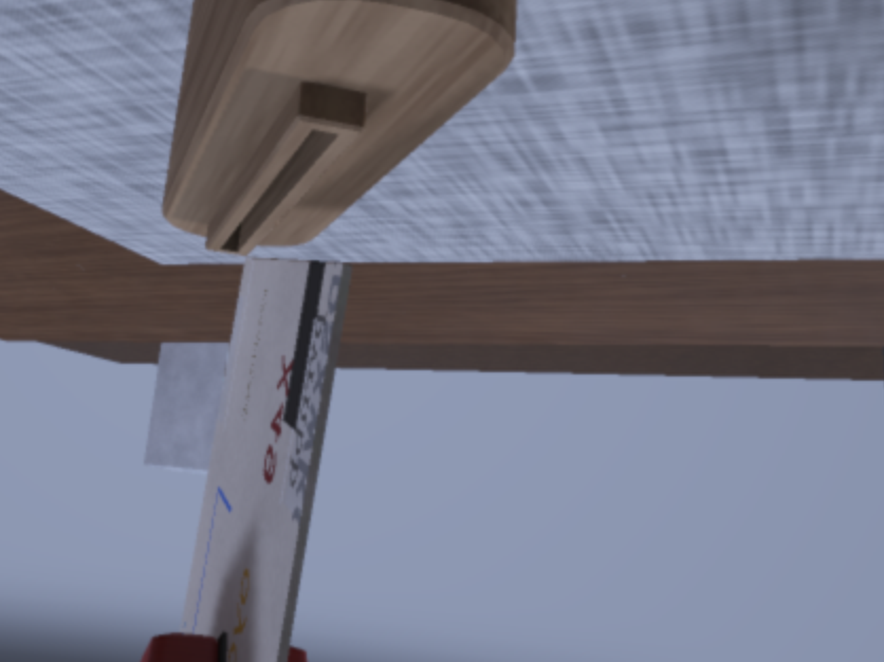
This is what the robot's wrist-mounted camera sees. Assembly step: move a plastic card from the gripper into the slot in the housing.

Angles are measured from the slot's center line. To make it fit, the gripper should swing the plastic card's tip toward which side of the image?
Left
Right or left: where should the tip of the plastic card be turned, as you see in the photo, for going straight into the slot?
left
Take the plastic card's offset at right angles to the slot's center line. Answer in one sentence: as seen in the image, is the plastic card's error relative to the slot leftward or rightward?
Its error is rightward.
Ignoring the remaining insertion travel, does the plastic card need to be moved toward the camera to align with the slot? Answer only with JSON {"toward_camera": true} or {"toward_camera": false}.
{"toward_camera": false}
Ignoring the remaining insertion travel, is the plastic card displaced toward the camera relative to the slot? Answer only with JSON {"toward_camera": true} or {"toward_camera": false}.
{"toward_camera": true}
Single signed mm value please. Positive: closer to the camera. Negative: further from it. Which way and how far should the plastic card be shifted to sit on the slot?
-10
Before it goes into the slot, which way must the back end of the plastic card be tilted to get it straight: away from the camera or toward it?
The back end must be tilted 12° toward the camera.
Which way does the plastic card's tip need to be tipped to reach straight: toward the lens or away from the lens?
Away from the lens, by 12°.
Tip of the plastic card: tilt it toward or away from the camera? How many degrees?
Away, 12°
